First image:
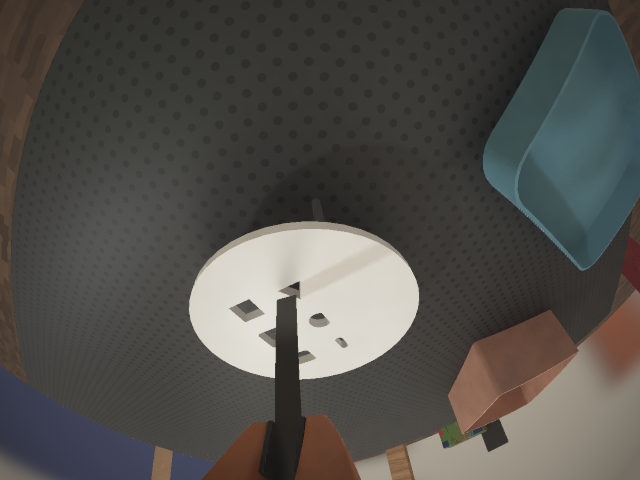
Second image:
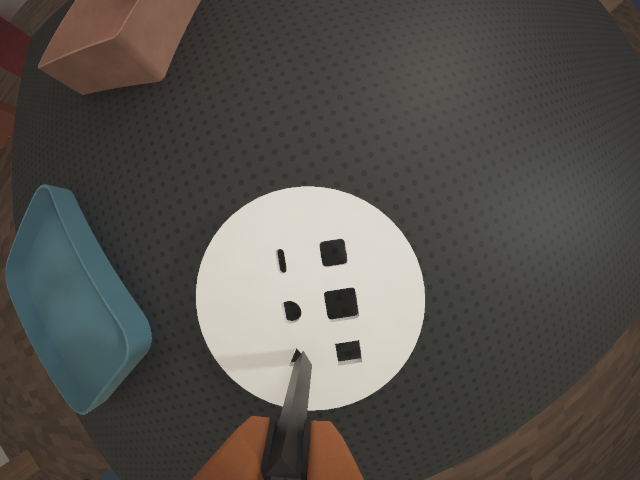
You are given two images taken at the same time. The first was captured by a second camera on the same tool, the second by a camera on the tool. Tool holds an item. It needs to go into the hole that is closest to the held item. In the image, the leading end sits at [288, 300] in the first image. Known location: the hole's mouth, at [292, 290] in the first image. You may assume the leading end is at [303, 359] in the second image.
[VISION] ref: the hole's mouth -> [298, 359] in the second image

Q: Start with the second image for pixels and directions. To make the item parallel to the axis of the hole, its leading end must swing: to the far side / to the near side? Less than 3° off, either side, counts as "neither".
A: neither

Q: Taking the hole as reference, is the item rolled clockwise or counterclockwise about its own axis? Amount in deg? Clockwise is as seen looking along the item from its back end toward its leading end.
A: 10° clockwise

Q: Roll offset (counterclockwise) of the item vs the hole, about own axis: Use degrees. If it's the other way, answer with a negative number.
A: -10

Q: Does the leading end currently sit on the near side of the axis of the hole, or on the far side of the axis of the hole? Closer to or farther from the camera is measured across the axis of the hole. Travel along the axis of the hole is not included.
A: Near side

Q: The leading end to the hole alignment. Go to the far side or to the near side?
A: Far side

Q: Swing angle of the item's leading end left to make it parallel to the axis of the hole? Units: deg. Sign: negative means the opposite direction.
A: -1

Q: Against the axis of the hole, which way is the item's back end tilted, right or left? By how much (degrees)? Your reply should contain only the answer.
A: 1° right

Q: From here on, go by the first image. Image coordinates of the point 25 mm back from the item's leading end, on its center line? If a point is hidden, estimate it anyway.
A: [289, 345]

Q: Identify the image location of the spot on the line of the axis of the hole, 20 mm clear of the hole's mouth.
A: [294, 323]

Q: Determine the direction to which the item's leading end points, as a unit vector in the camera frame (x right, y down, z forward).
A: [-0.08, -0.59, 0.81]

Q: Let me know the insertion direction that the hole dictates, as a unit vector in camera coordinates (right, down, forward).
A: [-0.11, -0.57, 0.81]

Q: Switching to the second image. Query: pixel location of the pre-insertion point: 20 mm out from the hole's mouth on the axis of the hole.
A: [294, 375]

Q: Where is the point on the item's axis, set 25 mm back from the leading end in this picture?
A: [299, 380]

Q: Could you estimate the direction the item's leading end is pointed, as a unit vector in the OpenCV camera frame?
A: [0.01, 0.03, 1.00]

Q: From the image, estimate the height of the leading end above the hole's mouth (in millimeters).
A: 4.0

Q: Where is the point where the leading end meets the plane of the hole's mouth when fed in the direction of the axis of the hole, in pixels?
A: [303, 357]

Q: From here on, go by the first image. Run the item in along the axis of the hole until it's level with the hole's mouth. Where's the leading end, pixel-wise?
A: [288, 294]

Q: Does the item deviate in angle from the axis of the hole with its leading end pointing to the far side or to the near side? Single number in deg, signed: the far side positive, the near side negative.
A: -1
